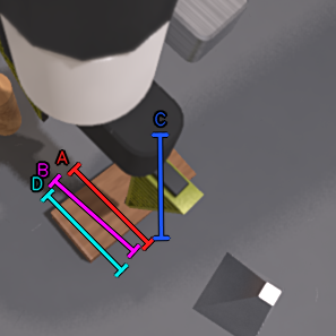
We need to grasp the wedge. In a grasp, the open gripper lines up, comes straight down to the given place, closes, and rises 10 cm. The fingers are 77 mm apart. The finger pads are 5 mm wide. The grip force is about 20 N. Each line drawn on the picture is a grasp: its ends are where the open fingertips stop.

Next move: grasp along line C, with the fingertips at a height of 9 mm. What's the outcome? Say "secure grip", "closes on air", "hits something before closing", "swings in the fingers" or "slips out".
slips out
